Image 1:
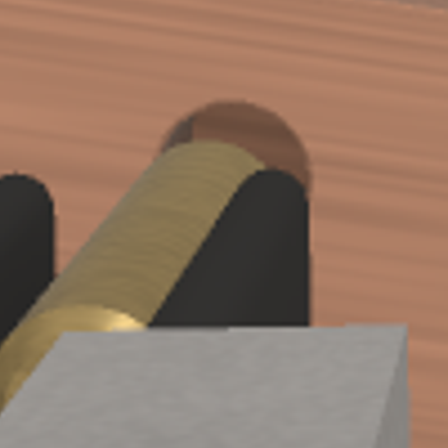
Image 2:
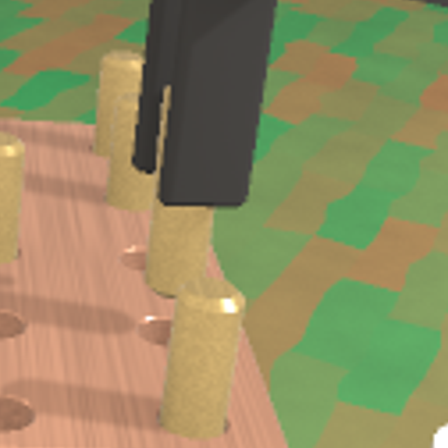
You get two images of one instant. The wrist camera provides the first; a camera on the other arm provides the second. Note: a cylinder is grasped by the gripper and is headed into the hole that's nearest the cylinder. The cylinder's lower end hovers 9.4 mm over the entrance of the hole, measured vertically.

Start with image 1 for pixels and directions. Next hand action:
It's lined up and straight, so push it straight in.
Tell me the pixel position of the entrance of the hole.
(231, 180)
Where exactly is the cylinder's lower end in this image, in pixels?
(211, 211)
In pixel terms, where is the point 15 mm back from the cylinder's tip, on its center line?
(172, 271)
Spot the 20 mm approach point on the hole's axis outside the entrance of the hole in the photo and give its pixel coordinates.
(184, 251)
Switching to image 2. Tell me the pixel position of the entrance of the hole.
(167, 331)
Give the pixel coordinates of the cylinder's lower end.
(173, 289)
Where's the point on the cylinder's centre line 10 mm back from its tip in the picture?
(178, 243)
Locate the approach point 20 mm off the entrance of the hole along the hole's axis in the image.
(179, 240)
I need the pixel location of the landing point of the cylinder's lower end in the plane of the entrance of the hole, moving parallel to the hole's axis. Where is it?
(167, 331)
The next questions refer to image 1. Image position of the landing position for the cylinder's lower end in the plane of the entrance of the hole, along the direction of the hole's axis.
(231, 180)
